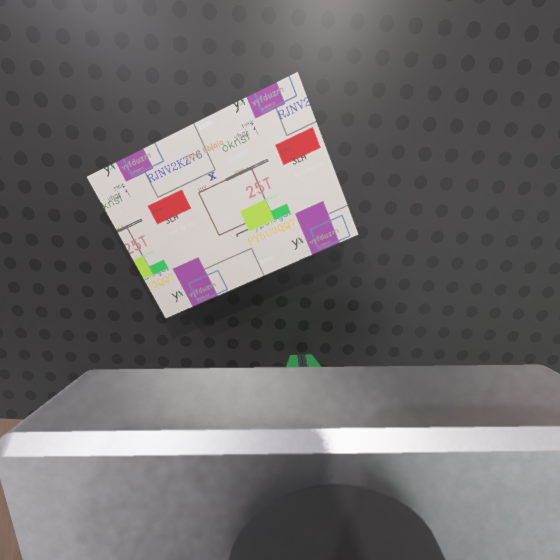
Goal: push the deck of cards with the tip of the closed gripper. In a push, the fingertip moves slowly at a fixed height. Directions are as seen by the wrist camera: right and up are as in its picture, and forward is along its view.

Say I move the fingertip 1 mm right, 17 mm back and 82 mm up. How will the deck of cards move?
It slides, and turns counterclockwise by about 35° (seen from above).
